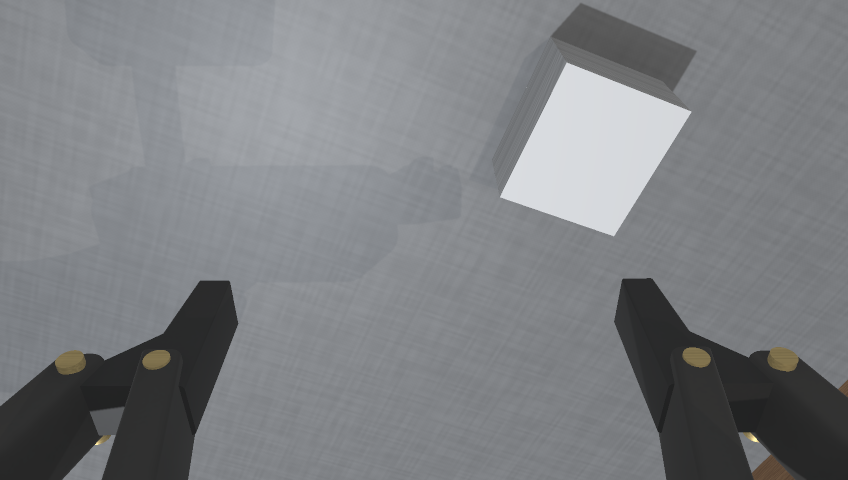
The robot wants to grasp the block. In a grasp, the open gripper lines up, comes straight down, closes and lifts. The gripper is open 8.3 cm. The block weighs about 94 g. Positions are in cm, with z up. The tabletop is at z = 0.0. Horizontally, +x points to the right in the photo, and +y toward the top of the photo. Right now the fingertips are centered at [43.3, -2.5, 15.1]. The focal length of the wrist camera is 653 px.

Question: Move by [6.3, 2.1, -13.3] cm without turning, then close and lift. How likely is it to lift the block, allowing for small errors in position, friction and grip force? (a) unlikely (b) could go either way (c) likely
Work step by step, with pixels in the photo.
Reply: Open fingertips: [483, 41] and [706, 40]
Their height above the table: 1.9 cm
Way in: clear.
The fingers overlap it by 1.7 cm from their tips.
They meet a corner or a slope.
That's too steep for friction to hold.
Answer: a
